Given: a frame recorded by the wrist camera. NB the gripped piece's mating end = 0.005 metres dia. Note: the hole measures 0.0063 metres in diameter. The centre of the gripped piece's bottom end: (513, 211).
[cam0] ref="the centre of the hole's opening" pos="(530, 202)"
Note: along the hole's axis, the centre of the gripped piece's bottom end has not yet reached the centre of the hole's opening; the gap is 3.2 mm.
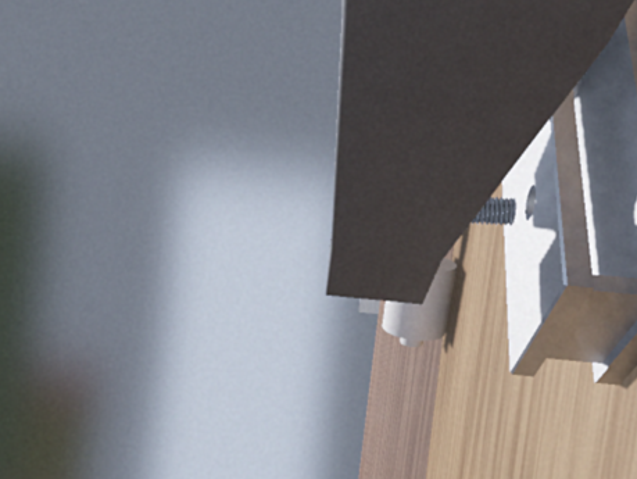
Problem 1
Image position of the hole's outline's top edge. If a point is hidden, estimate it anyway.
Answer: (533, 184)
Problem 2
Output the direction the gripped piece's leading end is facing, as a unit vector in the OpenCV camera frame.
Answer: [0.99, 0.07, -0.12]
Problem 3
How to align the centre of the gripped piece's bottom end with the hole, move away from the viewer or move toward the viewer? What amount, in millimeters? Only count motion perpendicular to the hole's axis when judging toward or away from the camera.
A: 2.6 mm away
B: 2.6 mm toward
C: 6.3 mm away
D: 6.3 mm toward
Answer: A
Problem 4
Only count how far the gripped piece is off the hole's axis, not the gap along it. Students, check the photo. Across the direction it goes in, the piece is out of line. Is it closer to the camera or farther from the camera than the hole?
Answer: Closer
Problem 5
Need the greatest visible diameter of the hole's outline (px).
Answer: 36 px
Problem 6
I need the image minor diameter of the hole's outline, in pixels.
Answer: 9 px
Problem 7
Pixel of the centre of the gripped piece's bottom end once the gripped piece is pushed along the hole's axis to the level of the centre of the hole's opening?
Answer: (532, 213)
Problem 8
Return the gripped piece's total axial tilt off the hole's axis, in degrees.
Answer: 4°
